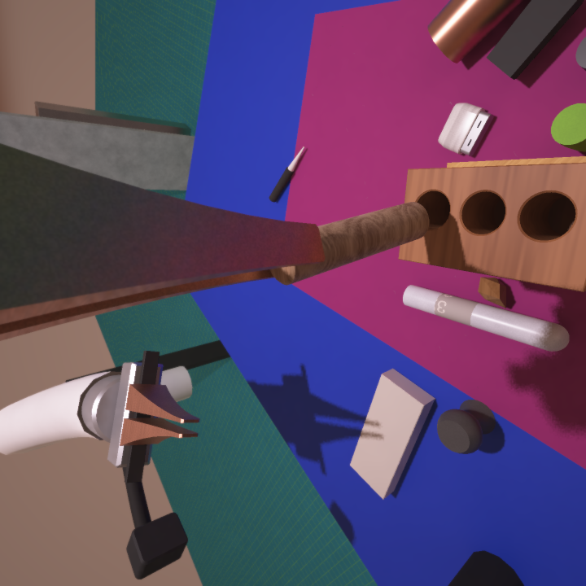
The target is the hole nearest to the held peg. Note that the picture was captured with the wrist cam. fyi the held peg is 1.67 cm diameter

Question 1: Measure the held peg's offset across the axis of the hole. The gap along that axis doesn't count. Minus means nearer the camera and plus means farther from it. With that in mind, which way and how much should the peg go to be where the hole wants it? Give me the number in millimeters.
+1 mm
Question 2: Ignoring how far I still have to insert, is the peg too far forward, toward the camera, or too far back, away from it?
It's too far forward.
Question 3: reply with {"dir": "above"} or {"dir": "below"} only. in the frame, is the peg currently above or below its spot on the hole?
{"dir": "below"}
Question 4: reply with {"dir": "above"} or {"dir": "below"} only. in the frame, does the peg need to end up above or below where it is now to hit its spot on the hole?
{"dir": "above"}
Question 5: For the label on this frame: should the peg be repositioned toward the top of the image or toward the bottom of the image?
Top
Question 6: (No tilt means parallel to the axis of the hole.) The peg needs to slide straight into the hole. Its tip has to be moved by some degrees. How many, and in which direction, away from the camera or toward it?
5.4 degrees, away from the camera.
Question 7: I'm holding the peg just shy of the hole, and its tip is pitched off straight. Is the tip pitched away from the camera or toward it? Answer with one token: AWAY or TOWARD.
TOWARD
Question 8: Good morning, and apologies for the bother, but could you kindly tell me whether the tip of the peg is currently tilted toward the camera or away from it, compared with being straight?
Toward
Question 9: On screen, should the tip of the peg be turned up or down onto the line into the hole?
down
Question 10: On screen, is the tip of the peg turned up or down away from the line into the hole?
up
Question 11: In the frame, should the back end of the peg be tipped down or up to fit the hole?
up
